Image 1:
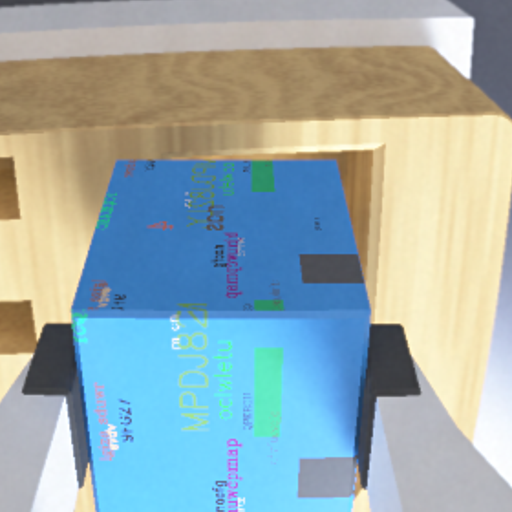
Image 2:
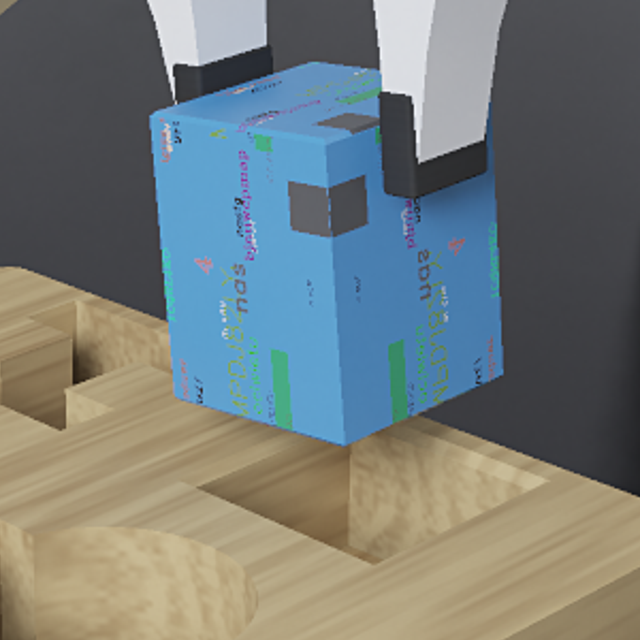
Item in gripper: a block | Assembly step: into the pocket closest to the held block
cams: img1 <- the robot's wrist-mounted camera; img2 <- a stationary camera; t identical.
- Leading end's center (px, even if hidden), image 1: x=226, y=254
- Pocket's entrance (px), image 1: x=274, y=248
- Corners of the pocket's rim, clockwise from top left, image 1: x=171, y=161, x=375, y=152, x=365, y=325, x=179, y=337
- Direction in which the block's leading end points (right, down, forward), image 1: [0.00, -0.43, 0.90]
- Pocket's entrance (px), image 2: x=361, y=479
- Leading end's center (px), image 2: x=337, y=389
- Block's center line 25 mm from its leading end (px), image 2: x=328, y=254
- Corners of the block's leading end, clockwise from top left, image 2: x=181, y=400, x=331, y=338, x=496, y=379, x=344, y=447
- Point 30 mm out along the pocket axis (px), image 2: x=365, y=319
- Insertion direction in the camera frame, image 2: [0.04, 0.93, 0.37]
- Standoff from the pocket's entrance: 12.0 mm
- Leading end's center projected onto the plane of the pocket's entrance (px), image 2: x=336, y=451
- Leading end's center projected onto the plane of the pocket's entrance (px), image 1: x=222, y=227
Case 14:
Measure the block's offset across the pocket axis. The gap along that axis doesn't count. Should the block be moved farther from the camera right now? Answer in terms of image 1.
Yes
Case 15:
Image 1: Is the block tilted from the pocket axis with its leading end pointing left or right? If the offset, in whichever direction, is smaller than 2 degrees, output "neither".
Right
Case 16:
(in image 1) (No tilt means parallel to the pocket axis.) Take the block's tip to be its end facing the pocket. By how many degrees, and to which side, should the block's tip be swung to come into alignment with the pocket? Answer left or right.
5 degrees, left
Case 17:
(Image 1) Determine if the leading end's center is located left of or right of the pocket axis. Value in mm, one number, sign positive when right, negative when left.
-9.6
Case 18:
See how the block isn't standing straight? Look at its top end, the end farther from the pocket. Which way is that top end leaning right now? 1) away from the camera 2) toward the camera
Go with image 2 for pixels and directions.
1
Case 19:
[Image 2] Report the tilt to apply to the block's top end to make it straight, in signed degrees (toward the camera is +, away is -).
+3°
